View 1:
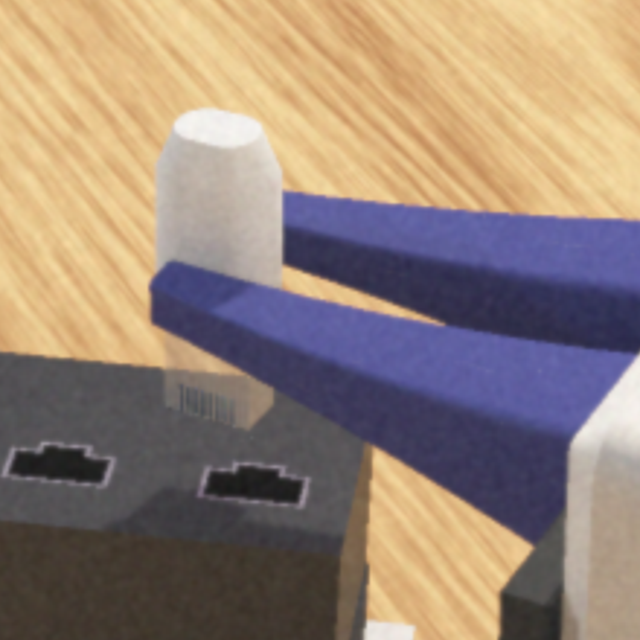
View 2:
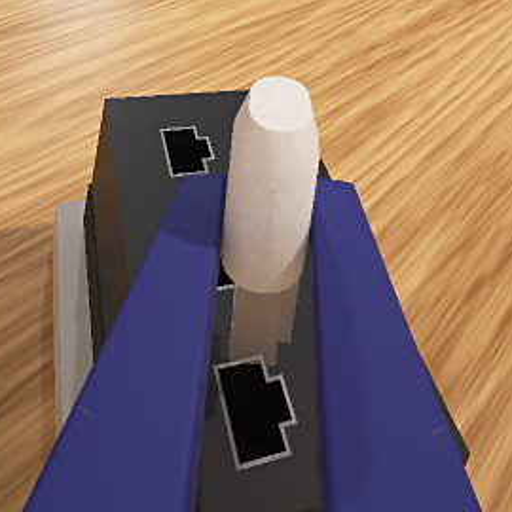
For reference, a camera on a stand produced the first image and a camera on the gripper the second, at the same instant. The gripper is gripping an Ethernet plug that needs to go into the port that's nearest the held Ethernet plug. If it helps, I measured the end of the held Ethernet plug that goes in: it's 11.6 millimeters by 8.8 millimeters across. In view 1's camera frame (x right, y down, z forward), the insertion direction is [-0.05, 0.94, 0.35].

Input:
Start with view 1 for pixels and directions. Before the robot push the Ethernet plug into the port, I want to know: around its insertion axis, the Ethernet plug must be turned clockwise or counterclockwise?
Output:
Counterclockwise

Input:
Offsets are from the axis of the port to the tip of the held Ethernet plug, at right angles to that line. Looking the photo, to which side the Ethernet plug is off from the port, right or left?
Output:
Left

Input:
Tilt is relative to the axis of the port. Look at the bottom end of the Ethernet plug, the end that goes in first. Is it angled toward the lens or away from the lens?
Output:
away

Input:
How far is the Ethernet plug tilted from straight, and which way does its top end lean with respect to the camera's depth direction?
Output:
5 degrees, top end toward the camera

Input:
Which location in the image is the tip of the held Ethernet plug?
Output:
(219, 407)

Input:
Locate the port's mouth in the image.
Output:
(254, 487)

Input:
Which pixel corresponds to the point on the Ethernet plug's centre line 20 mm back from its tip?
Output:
(218, 265)

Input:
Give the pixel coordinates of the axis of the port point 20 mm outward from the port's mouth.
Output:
(262, 340)

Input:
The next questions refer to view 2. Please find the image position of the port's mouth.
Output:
(250, 408)

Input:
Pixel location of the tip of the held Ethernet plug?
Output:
(253, 322)

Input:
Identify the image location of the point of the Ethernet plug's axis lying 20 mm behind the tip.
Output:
(266, 215)

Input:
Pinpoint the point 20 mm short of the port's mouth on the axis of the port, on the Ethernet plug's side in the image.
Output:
(278, 308)

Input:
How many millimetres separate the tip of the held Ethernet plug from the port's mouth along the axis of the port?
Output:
11 mm

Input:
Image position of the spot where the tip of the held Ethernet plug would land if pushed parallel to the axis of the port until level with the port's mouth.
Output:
(239, 373)

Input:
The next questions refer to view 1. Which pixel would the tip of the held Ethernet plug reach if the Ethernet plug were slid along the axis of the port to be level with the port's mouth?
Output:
(215, 484)

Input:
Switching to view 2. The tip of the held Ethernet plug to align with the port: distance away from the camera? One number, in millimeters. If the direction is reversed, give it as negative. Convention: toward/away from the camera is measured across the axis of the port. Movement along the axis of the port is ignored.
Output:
-4
